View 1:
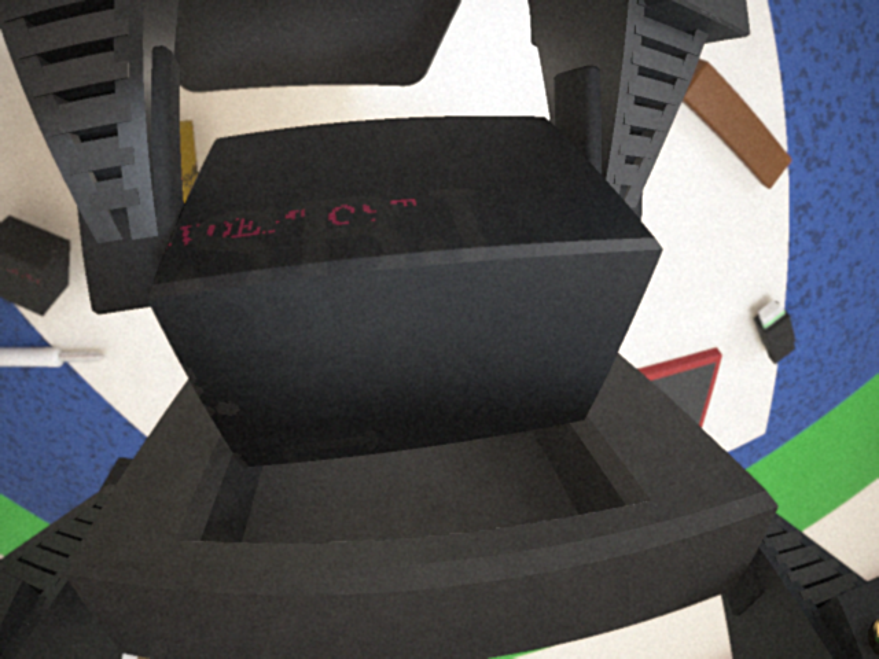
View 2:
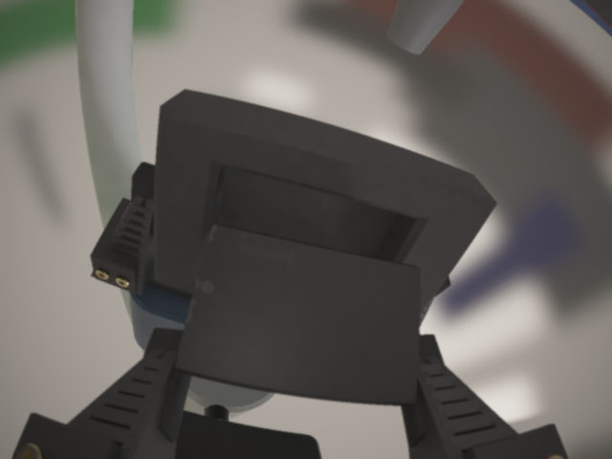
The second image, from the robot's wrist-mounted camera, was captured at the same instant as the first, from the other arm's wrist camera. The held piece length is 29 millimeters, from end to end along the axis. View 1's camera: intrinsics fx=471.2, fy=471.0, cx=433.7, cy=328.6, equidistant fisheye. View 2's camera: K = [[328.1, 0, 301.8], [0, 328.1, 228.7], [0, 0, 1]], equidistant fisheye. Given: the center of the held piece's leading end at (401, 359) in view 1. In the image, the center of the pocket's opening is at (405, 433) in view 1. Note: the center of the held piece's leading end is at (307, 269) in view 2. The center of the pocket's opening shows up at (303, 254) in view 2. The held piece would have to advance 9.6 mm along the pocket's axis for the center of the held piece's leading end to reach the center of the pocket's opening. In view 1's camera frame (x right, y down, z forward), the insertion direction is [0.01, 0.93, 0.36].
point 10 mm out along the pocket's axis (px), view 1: (402, 369)
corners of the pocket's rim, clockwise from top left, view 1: (255, 382), (536, 365), (629, 493), (195, 528)
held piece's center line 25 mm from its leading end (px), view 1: (398, 201)
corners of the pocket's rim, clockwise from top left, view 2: (218, 170), (419, 222), (363, 313), (203, 280)
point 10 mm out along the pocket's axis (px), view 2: (302, 281)
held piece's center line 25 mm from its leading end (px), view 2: (291, 377)
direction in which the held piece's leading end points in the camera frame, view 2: [0.15, -0.87, 0.48]
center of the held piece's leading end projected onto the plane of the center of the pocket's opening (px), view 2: (307, 244)
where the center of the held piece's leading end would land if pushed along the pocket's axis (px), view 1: (404, 418)

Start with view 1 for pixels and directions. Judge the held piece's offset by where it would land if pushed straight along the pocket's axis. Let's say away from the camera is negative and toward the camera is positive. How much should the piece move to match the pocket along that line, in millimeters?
+4 mm

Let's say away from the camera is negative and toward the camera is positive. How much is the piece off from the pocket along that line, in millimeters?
-4 mm

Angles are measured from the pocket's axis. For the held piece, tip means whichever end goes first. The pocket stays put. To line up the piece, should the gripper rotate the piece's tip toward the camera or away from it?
Rotate the tip 25.9° toward the camera.

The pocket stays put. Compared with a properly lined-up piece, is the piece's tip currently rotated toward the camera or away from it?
The tip is rotated 25.9° away from the camera.

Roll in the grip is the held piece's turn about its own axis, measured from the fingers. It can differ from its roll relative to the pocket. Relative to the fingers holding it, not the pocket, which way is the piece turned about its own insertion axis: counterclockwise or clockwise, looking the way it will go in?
Clockwise

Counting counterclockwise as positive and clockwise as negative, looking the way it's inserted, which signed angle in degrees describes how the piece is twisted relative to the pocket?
3.5°

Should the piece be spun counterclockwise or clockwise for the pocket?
Clockwise
